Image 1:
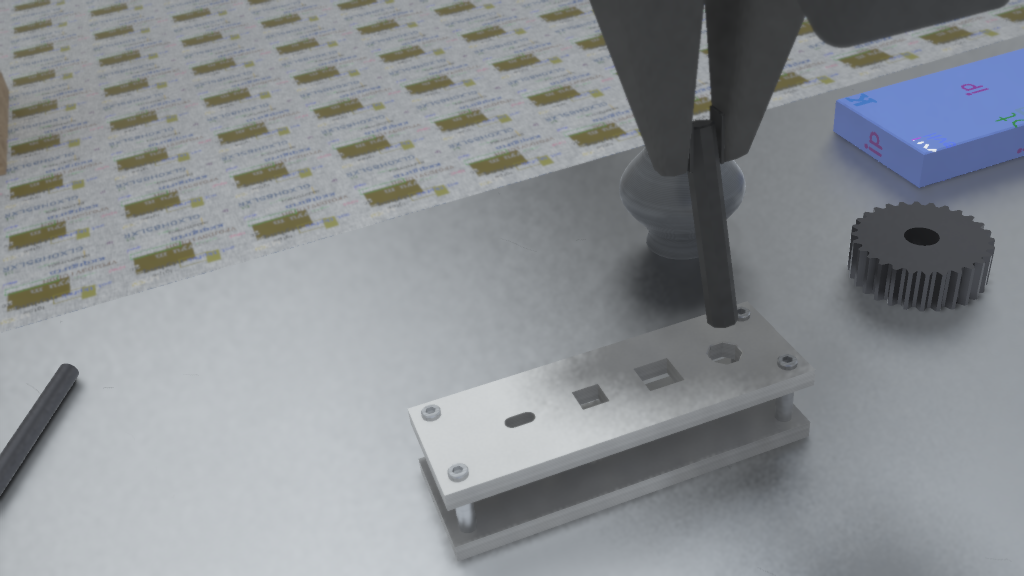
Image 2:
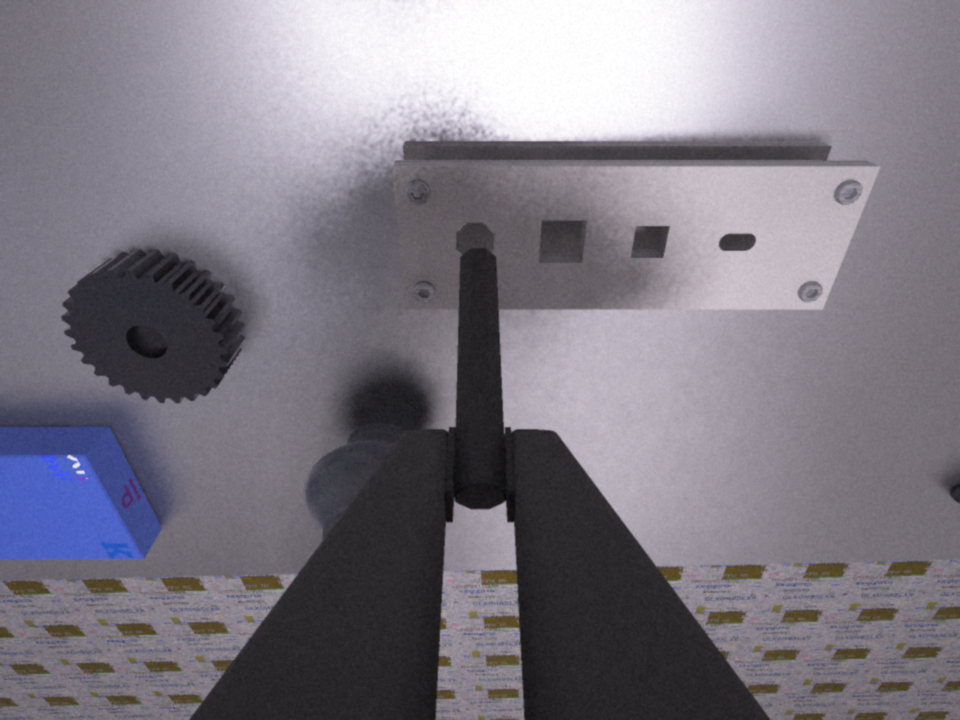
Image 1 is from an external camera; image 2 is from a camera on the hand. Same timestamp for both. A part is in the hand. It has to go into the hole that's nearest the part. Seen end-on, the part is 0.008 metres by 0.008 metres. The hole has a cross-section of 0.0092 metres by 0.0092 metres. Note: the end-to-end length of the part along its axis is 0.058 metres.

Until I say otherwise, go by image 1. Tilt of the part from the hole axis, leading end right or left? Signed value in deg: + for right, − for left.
8
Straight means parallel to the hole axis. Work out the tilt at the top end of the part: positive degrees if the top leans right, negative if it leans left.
-8°
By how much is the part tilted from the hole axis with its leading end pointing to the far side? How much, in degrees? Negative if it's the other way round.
-12
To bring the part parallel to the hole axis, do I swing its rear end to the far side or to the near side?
near side
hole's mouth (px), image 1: (724, 352)
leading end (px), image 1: (722, 322)
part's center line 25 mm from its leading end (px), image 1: (712, 239)
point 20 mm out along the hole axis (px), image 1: (726, 296)
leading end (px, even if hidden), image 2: (478, 261)
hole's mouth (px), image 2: (474, 242)
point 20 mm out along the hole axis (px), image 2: (474, 278)
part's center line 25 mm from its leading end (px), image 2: (478, 343)
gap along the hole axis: 11 mm
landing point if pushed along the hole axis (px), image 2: (478, 242)
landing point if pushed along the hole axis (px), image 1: (722, 353)
